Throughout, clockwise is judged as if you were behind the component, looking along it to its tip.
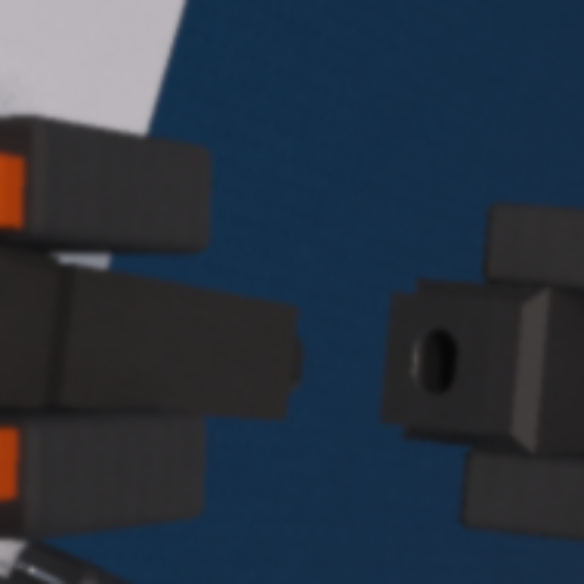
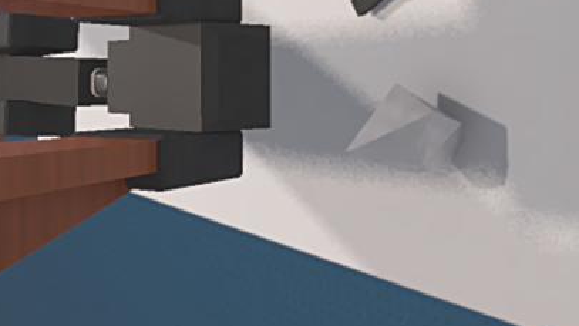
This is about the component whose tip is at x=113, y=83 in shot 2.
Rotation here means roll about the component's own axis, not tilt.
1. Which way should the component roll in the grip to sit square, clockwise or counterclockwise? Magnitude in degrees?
counterclockwise, 4°
